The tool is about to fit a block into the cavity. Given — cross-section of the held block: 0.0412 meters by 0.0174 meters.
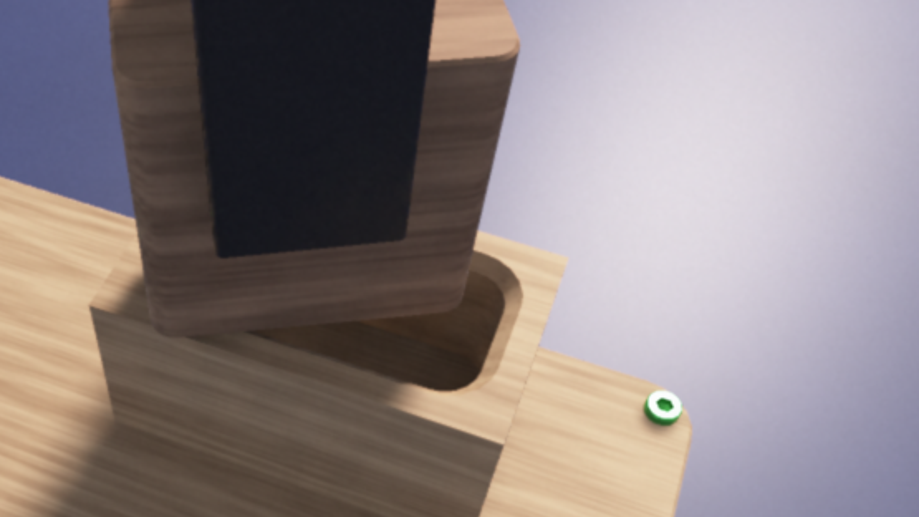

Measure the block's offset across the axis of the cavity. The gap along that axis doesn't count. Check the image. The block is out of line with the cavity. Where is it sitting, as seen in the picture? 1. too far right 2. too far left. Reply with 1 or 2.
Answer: 2
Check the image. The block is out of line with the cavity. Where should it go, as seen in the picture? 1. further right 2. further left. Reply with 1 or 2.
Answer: 1
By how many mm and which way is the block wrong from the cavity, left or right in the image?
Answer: 4.3 mm left
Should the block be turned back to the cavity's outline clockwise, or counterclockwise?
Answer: clockwise
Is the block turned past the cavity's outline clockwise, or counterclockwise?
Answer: counterclockwise
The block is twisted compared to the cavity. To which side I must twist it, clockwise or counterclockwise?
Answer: Clockwise
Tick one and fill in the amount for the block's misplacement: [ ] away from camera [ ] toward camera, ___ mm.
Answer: Toward camera, 1.1 mm
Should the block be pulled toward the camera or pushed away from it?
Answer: pushed
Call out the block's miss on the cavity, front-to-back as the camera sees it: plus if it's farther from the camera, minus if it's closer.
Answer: -1.1 mm
